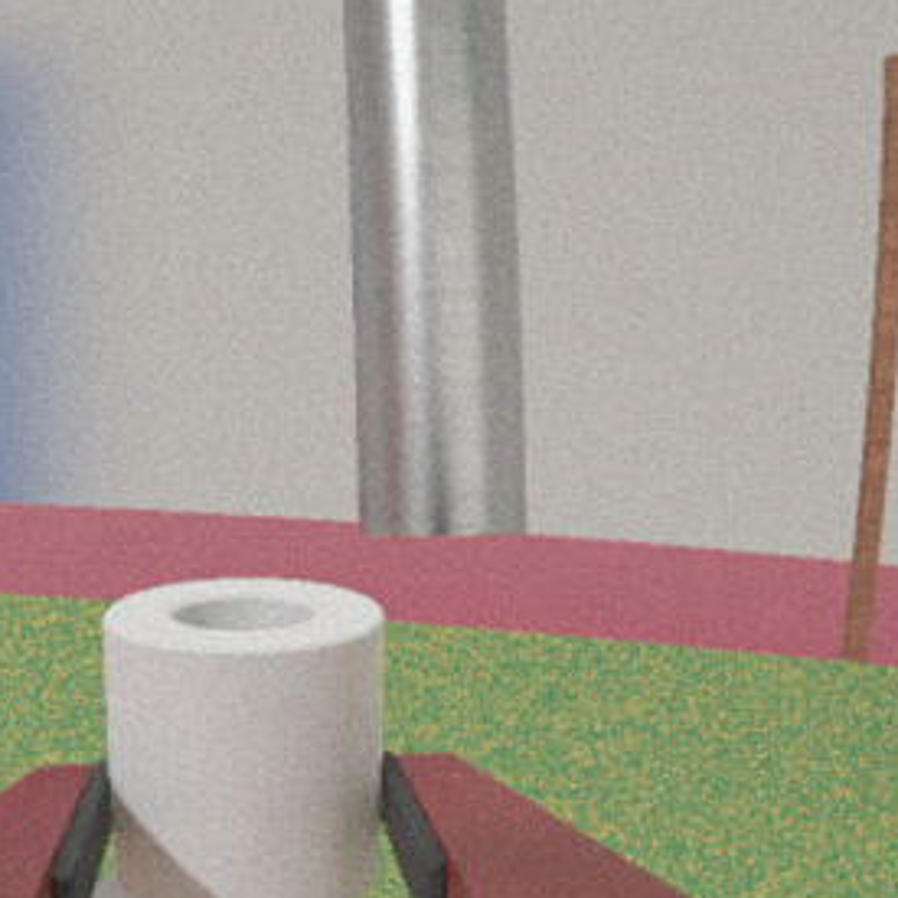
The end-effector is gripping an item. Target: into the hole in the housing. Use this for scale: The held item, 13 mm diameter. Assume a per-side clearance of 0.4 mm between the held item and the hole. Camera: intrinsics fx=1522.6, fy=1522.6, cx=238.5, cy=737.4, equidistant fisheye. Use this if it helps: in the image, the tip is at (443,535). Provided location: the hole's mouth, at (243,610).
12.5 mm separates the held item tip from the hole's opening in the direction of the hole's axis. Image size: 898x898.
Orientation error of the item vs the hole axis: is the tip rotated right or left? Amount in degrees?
right, 1°
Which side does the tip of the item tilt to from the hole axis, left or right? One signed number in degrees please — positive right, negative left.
1
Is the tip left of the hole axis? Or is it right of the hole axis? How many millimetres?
right, 17.0 mm
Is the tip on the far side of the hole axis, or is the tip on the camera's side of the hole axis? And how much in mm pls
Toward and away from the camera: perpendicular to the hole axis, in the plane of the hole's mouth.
camera's side, 24.7 mm
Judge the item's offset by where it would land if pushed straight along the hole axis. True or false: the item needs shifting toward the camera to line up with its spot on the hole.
False
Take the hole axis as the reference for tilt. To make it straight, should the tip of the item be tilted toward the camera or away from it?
The tip should be tilted 12° away from the camera.
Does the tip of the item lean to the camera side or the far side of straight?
It leans to the camera side, by 12°.
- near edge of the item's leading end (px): (448,534)
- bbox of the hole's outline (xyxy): [171, 593, 315, 629]
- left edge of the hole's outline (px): (171,610)
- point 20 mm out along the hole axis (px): (240,401)
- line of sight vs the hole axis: 75°
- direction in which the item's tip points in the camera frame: [0.02, 0.99, 0.12]
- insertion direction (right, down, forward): [0.01, 0.94, 0.33]
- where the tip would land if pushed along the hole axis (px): (439,690)
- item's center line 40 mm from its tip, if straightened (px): (445,12)
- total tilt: 12°
